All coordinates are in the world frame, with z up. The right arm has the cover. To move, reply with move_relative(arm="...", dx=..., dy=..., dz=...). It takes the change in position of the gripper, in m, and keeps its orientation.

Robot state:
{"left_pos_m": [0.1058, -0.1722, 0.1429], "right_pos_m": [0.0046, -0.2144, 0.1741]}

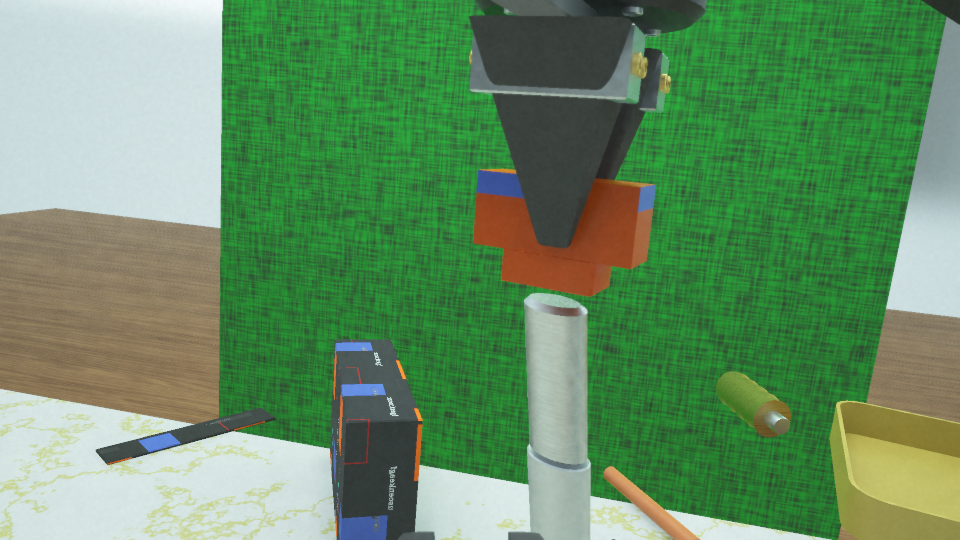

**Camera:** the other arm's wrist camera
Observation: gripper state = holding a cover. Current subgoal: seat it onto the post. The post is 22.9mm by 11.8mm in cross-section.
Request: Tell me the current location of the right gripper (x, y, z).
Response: [0.0046, -0.2144, 0.1741]

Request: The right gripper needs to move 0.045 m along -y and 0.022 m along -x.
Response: move_relative(arm="right", dx=-0.0220, dy=-0.0450, dz=0.0000)
